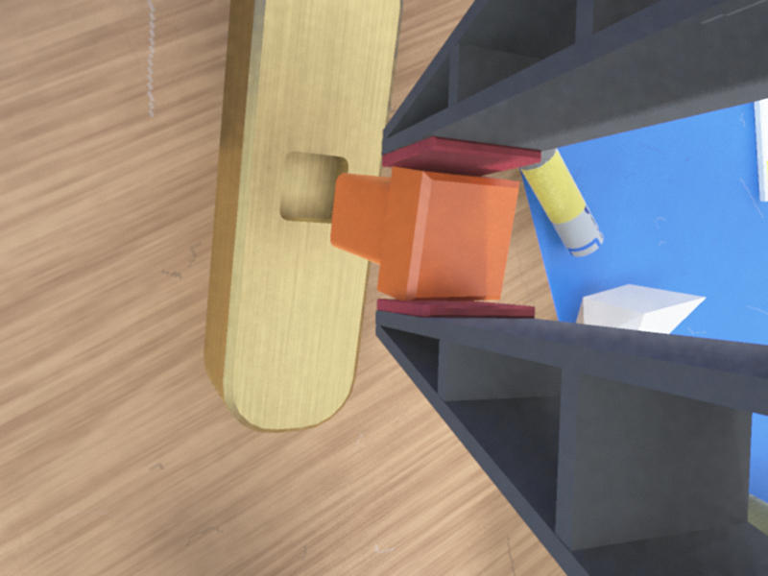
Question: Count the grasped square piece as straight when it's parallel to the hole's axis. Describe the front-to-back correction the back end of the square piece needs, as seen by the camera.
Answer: Leaning toward the camera

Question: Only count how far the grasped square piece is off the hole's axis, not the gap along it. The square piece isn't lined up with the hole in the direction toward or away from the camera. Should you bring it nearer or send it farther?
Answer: Nearer

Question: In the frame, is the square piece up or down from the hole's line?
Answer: It's down from the line in the frame.

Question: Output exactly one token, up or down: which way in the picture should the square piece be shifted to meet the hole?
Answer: up
